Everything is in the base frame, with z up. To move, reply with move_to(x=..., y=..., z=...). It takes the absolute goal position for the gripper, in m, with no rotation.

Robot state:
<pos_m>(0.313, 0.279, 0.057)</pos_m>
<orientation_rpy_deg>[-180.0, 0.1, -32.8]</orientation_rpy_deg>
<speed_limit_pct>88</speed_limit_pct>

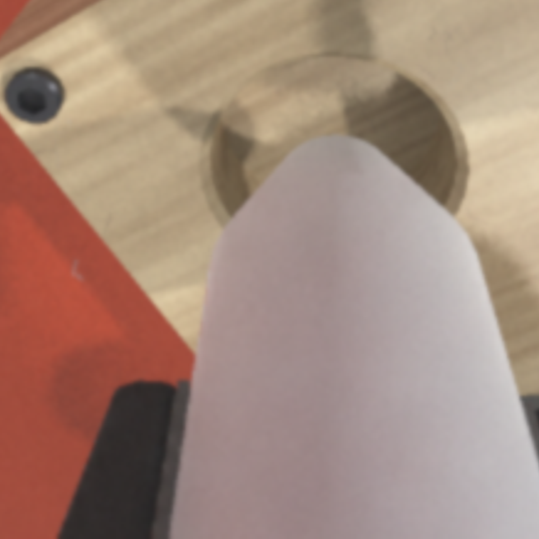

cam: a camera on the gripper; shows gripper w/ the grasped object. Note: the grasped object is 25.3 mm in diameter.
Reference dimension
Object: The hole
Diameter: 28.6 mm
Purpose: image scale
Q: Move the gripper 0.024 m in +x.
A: move_to(x=0.337, y=0.279, z=0.057)
